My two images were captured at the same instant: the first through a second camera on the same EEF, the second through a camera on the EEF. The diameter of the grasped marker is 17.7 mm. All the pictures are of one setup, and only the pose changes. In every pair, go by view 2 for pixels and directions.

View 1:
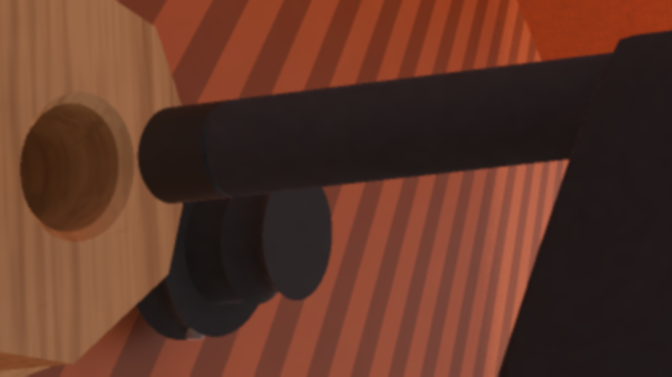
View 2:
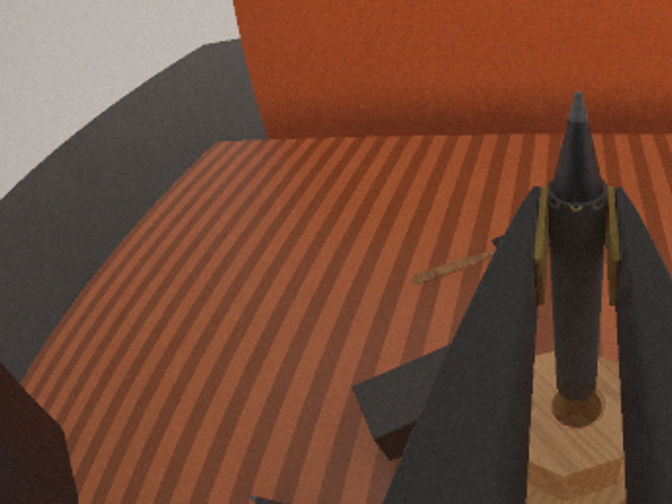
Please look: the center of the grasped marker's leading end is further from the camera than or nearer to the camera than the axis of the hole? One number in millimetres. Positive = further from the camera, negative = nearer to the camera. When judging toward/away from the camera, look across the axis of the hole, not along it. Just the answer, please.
0
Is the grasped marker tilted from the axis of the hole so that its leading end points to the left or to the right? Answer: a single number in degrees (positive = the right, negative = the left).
0
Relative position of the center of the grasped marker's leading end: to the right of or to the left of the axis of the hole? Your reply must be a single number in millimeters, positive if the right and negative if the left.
0
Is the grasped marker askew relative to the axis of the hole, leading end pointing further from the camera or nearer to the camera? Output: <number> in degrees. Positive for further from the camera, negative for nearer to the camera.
0

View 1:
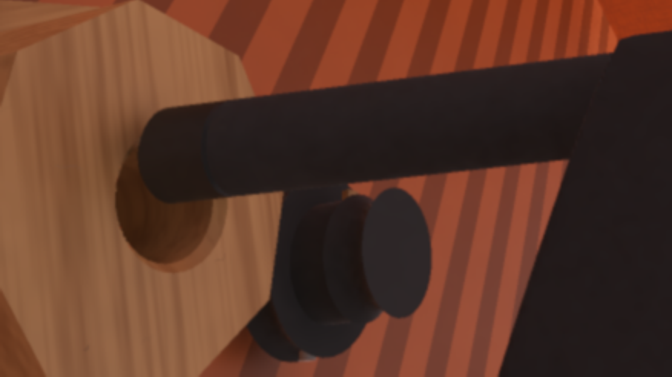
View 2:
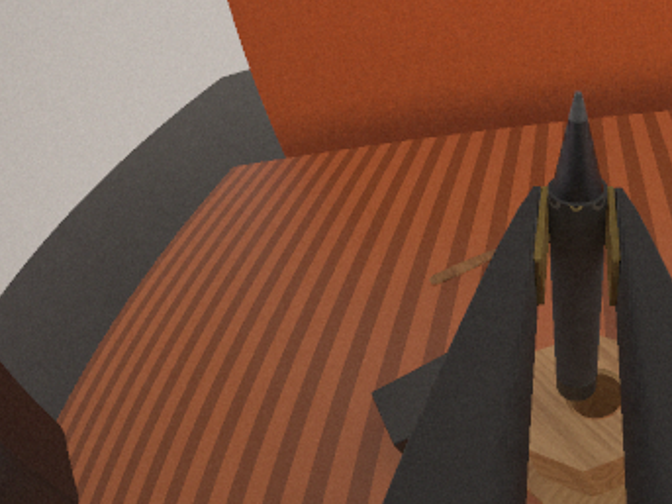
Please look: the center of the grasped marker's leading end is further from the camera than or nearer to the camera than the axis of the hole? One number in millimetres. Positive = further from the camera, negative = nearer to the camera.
4
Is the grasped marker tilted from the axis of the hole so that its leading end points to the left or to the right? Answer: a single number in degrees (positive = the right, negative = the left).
-7
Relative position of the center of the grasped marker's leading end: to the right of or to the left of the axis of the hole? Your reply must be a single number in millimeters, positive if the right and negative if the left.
-8

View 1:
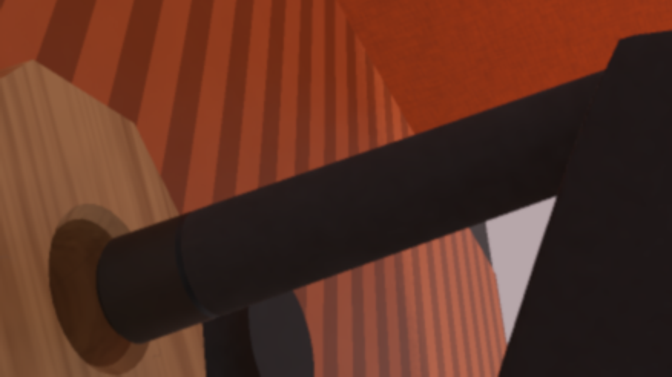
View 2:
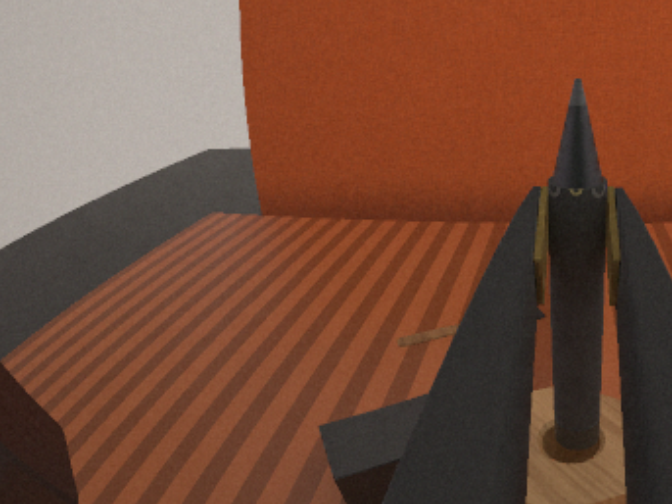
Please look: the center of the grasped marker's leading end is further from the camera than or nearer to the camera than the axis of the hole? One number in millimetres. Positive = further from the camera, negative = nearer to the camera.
0
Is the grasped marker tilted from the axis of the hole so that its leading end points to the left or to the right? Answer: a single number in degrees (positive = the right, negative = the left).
0
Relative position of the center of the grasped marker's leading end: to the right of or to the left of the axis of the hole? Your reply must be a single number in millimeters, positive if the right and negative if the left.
2
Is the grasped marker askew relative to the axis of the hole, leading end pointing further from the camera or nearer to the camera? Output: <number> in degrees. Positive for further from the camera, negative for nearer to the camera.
0
